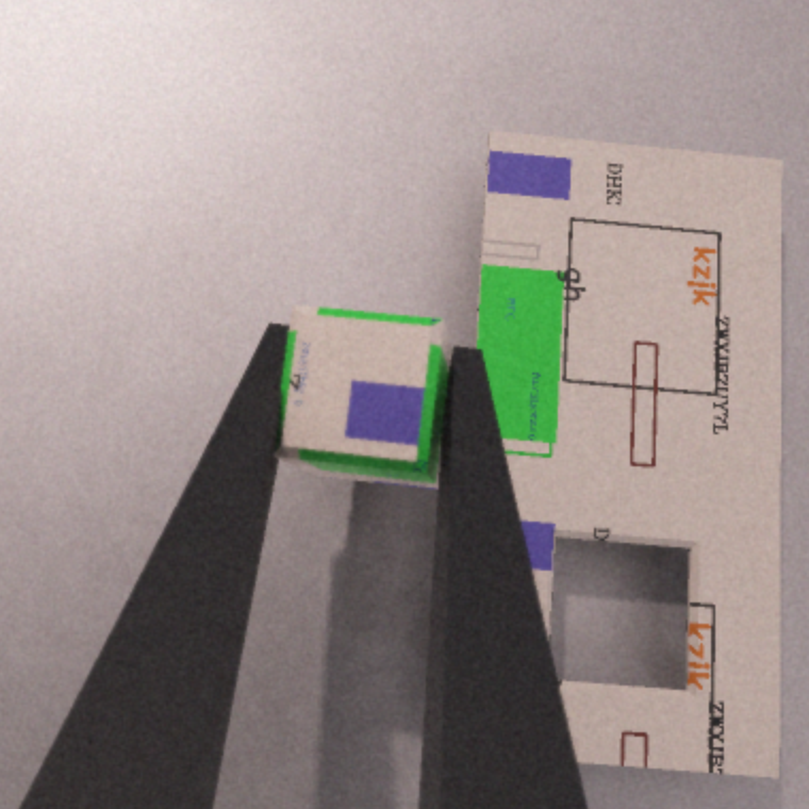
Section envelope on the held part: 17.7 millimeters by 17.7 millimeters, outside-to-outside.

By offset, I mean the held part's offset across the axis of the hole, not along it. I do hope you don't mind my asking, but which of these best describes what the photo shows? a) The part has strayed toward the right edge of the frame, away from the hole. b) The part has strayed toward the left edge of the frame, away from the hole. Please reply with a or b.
b
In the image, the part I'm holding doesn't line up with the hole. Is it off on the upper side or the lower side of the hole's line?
upper
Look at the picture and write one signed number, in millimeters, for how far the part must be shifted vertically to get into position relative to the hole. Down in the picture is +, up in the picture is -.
+26.6 mm
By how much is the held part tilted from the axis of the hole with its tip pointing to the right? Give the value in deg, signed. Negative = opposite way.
+11
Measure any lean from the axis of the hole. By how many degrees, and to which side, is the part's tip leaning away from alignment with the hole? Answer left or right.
11 degrees, right
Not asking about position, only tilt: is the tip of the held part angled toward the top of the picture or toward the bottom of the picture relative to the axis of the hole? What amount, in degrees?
up, 1°
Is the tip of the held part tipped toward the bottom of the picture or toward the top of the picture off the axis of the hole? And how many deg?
up, 1°
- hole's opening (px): (622, 613)
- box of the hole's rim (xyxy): [549, 536, 693, 691]
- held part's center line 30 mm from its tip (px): (361, 391)
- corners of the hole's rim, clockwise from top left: (556, 536), (693, 547), (690, 691), (549, 680)
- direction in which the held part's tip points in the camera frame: [0.13, 0.18, 0.97]
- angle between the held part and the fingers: 51°
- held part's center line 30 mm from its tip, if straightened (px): (411, 386)
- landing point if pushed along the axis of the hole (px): (387, 423)
